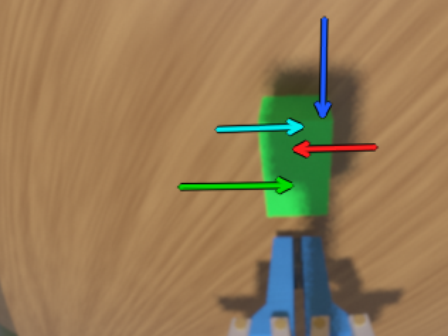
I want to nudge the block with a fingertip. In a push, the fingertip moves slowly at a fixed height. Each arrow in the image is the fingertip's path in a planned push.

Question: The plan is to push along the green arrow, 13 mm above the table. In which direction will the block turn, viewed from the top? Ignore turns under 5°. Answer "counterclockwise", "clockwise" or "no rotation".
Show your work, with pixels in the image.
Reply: The push goes from (180, 187) to (290, 185).
In the image, it goes mostly right.
The center of mass is at (296, 157).
The push's line passes below the center of mass.
Pushing right, below the center of mass, turns it counterclockwise.
Answer: counterclockwise
